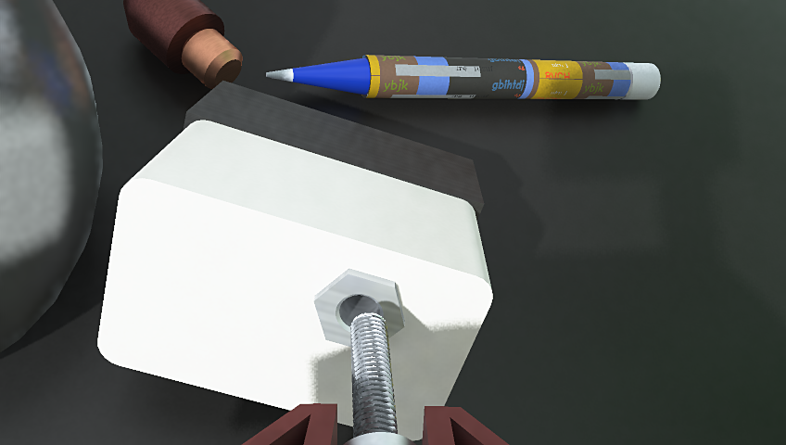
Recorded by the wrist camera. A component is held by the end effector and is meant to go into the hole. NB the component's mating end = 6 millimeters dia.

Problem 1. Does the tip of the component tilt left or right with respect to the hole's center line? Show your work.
Tip at (368, 326)
20 mm back along its center line: (375, 423)
If it were straight, that would be at (359, 413)
The difference has a component of 16.7 px right
At about 7.47 px/mm, that's 16.7 / 7.47 = 2.2 mm
Its tail end leans asin(2.2 / 20) = 6° that way, so its tip points left
So: Left

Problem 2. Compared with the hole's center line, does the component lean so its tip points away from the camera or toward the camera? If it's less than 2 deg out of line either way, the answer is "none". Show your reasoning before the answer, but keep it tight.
If it were straight, the component would be seen about 35° from end-on
It's seen about 40° from end-on
Its tail end leans 40 - 35 = 5° away from the camera, so its tip points toward the camera
So: Toward

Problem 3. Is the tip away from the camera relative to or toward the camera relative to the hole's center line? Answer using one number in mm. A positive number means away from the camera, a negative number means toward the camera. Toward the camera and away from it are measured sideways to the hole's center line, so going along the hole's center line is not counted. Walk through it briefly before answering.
Tip at (368, 326), hole at (359, 314)
Gap along the axis ≈ 7.1 mm
Pushed straight in, it lands at (371, 302)
Its miss has a component of 13.5 px toward the camera
Scale that way ≈ 4.87 px/mm
Offset = 13.5 / 4.87 = 2.8 mm
So: -2.8

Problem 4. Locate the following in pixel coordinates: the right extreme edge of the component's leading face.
(386, 326)

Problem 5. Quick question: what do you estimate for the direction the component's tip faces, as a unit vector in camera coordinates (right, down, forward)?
[-0.08, -0.50, 0.86]

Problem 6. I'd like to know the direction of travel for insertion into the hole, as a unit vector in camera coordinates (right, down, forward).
[0.02, -0.42, 0.91]

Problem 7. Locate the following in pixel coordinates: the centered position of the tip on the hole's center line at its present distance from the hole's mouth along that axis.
(356, 338)
